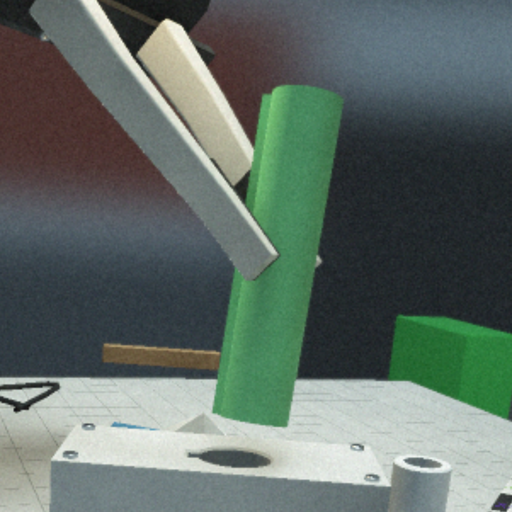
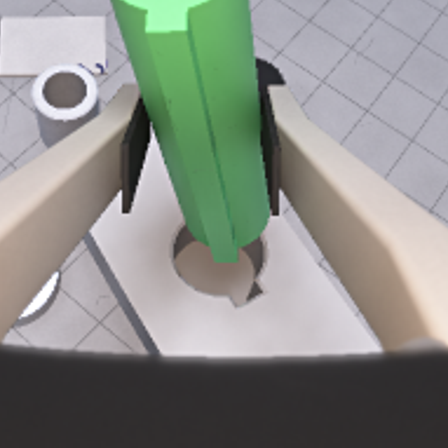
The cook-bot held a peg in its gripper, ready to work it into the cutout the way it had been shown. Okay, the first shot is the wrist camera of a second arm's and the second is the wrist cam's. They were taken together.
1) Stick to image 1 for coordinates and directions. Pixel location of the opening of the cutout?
(234, 456)
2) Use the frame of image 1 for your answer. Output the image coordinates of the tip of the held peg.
(254, 421)
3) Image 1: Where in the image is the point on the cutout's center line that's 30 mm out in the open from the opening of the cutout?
(241, 372)
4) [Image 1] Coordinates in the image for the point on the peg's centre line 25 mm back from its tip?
(266, 348)
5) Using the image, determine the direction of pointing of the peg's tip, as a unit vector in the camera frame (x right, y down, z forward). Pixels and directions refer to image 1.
[-0.16, 0.98, 0.14]
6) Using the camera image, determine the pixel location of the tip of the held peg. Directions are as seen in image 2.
(227, 210)
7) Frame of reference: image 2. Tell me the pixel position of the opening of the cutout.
(219, 250)
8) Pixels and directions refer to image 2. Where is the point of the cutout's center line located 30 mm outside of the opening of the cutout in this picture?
(229, 211)
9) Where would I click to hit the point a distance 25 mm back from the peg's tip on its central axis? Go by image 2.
(218, 171)
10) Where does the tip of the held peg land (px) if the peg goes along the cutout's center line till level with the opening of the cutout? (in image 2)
(222, 228)
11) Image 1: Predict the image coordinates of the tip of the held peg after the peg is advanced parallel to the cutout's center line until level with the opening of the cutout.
(250, 461)
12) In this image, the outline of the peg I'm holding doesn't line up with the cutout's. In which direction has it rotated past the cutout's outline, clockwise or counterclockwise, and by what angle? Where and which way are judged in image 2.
Clockwise, 32.1°.
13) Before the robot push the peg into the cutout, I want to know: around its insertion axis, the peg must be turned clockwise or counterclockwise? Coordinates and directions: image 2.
Counterclockwise
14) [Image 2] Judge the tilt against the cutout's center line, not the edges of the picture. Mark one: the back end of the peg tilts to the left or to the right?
left
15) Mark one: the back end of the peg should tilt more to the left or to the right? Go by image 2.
right
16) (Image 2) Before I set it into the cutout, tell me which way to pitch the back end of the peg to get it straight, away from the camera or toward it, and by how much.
Away from the camera by 2.6°
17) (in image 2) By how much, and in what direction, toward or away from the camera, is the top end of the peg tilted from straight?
2.6° toward the camera
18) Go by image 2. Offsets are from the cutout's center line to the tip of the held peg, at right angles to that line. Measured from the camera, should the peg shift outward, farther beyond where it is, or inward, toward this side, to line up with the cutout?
Inward
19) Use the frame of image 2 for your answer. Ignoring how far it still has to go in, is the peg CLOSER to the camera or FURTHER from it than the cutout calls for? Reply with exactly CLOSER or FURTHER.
FURTHER
